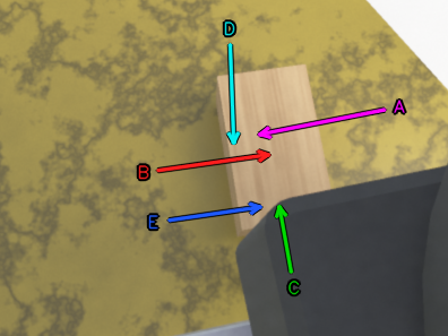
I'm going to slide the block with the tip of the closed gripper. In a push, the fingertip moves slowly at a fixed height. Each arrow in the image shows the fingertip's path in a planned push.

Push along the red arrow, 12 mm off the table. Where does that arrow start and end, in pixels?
From [158, 170] to [268, 154]

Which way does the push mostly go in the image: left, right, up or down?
right

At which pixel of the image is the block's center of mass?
[270, 153]

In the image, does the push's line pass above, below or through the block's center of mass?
Through it

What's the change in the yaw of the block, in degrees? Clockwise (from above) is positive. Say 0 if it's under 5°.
0
